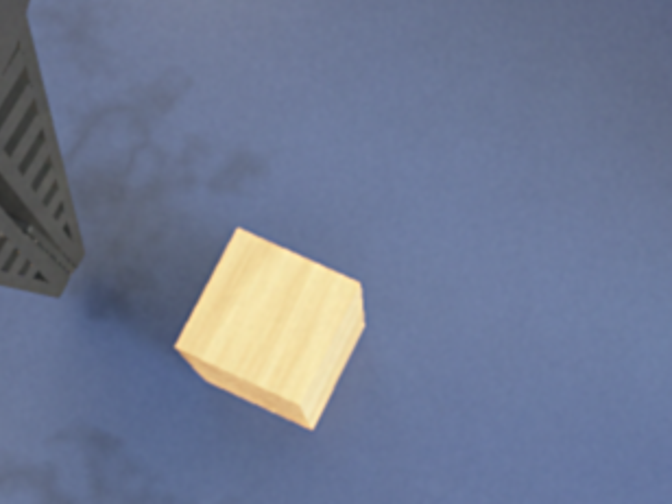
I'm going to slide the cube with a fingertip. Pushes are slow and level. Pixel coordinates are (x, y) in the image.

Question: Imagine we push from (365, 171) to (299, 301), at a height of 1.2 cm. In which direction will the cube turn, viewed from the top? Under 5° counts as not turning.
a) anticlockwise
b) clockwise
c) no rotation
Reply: c
